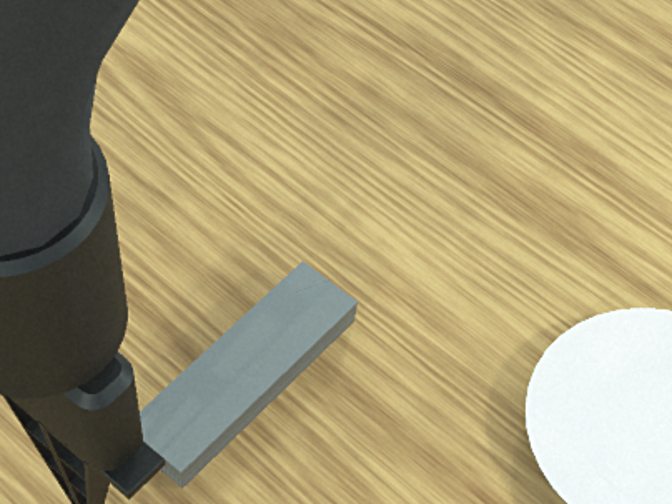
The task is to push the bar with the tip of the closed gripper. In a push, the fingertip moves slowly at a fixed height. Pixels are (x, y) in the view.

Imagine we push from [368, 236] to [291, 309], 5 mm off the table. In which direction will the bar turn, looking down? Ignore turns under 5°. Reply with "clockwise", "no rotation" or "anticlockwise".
no rotation
